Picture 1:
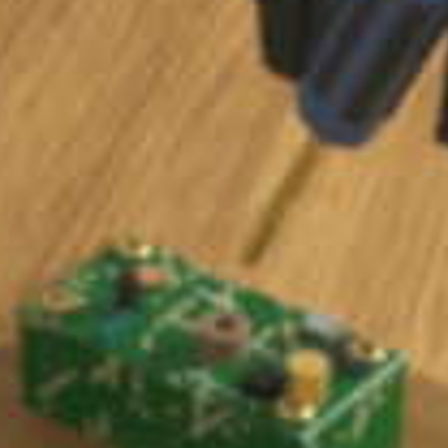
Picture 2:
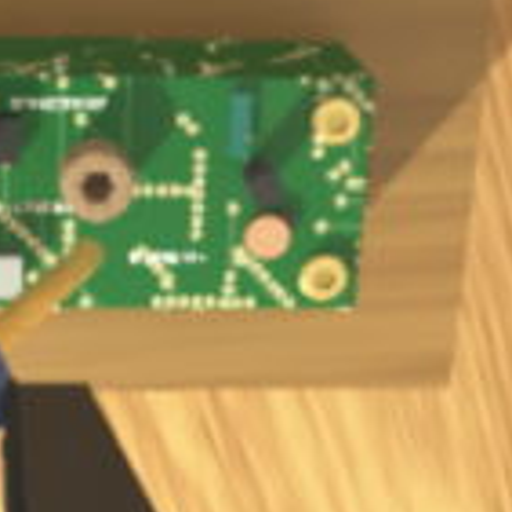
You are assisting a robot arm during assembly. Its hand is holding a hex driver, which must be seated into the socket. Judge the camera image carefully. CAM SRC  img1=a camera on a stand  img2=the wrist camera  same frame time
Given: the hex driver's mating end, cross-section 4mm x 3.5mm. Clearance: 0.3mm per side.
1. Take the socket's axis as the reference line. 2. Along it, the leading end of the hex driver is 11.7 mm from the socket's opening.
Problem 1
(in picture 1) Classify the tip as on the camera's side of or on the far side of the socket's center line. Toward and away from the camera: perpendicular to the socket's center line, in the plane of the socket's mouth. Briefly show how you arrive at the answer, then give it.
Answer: Picture 1: tip at (247, 260), socket at (223, 323)
Picture 2: tip at (91, 252), socket at (98, 187)
Let g be the gap along the axis, d the offset away from picture 1's camera, and s the offset to the right in picture 1
s ≈ 4.2 mm
In picture 1 it looks 11.2 mm out along the axis: 0.82 g + 0.57 d = 11.2
In picture 2 it looks 7.8 mm out along the axis: 0.33 g + 0.88 d + 0.34 s = 7.8
Solving: g = 11.7 mm, d = 2.9 mm
Answer: Far side
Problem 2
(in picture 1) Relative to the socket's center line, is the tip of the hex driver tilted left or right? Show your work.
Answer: Tip at (247, 260)
50 mm back along its center line: (357, 76)
If it were straight, that would be at (250, 5)
The difference has a component of 107.3 px right
At about 5.94 px/mm, that's 107.3 / 5.94 = 18.1 mm
Its rear end leans asin(18.1 / 50) = 21° that way, so its tip points left
Answer: Left
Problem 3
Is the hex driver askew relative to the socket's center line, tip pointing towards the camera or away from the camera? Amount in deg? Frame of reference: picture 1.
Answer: 16 degrees away
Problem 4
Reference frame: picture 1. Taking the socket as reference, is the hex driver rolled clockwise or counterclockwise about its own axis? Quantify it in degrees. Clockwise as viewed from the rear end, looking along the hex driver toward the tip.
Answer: Unclear from this view: probably between 13 degrees clockwise and 17 degrees counterclockwise. A closer look or another angle would help.
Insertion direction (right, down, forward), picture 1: [-0.04, 0.68, 0.73]
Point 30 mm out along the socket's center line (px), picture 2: (119, 271)
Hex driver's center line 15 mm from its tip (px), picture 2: (43, 294)
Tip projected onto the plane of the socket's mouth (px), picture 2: (84, 221)
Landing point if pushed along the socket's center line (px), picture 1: (246, 315)
